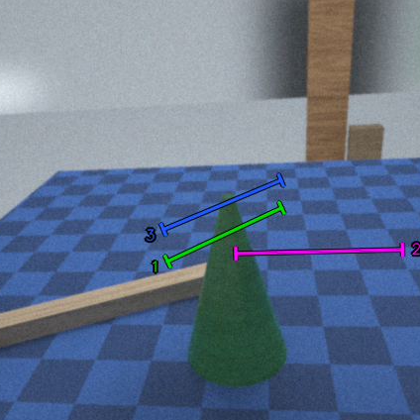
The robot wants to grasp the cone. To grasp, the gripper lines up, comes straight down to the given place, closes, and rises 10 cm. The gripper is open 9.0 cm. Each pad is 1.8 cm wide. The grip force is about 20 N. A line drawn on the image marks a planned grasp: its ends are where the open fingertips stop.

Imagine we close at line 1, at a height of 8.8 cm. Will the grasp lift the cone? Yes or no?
Yes
